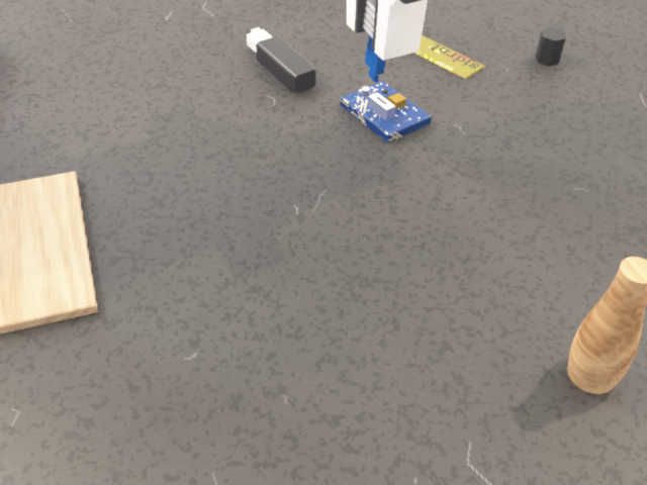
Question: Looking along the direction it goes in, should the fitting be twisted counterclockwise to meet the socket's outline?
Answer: Yes.
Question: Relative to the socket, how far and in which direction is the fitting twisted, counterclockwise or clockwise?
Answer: It's twisted 9° clockwise.
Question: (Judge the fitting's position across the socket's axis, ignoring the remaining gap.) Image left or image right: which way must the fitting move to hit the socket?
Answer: Image right
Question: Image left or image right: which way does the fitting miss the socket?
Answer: Image left
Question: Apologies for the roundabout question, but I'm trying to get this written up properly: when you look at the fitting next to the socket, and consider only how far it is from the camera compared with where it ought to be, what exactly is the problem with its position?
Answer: It's too close to the camera
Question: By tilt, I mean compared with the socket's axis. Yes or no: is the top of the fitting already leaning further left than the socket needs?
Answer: no
